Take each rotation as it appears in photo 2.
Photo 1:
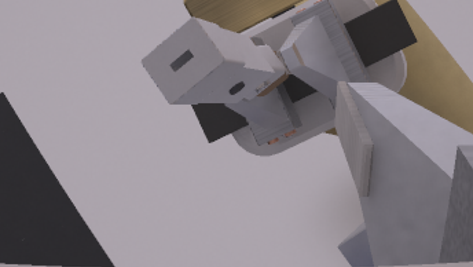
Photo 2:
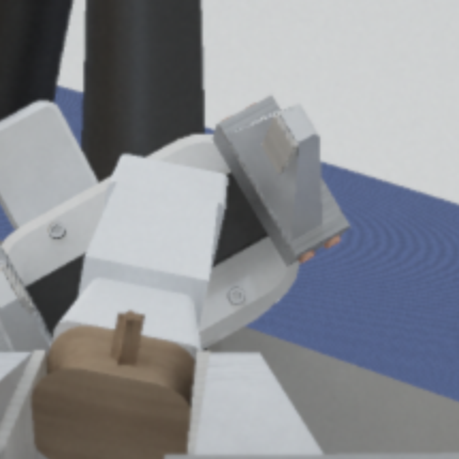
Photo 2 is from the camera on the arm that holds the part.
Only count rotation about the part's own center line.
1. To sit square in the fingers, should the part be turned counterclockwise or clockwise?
counterclockwise
